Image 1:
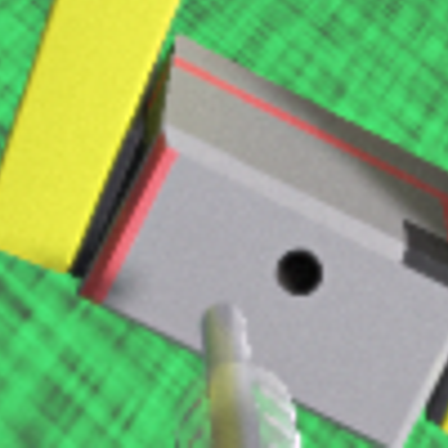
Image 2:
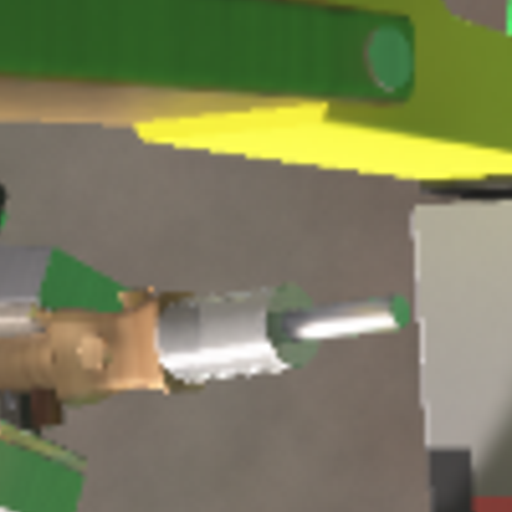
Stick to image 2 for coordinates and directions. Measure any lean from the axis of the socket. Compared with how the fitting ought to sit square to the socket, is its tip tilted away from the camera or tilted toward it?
Away from the camera

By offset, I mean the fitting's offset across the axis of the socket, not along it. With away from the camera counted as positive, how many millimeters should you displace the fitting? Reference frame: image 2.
-2.7 mm

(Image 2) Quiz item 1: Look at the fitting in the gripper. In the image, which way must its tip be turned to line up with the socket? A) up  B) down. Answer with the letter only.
B

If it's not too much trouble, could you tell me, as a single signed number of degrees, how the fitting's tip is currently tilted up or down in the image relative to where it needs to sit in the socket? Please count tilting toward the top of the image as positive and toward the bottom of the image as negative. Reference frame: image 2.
+6°

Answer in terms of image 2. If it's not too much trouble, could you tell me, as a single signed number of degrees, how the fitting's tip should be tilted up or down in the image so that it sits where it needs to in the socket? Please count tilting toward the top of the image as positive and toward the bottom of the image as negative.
-6°

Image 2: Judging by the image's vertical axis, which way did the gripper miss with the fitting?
Up

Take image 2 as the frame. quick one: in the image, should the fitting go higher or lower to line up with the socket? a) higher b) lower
b

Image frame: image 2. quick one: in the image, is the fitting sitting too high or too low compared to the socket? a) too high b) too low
a
